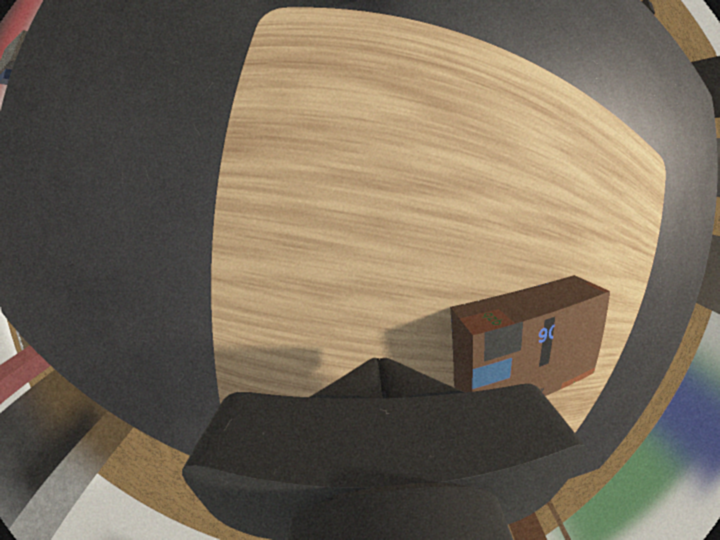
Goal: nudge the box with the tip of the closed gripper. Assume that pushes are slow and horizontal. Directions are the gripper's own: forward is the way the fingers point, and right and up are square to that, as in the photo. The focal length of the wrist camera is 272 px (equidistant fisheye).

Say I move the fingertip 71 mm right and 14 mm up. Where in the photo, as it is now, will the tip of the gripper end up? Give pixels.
(509, 335)

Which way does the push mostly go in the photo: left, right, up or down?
right

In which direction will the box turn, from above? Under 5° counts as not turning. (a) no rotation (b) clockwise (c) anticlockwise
b
